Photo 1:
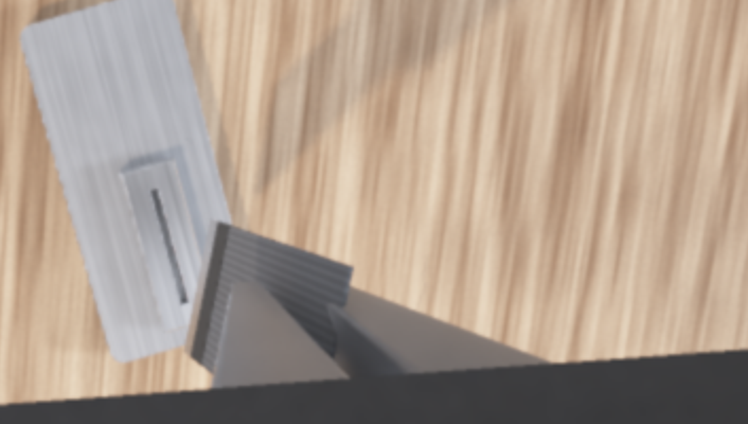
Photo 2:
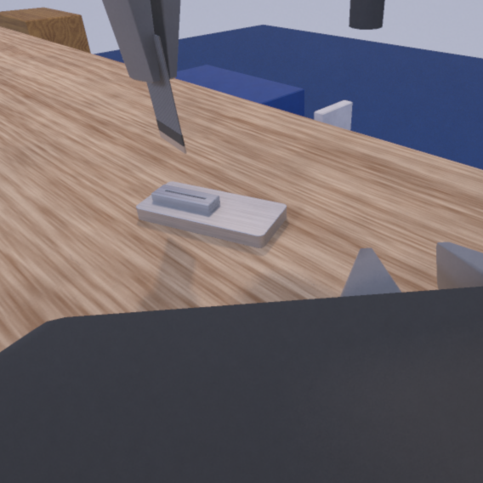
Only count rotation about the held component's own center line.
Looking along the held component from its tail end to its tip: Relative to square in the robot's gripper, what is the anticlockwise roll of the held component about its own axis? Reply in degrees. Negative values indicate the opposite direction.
-15
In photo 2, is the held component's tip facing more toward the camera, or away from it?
Away
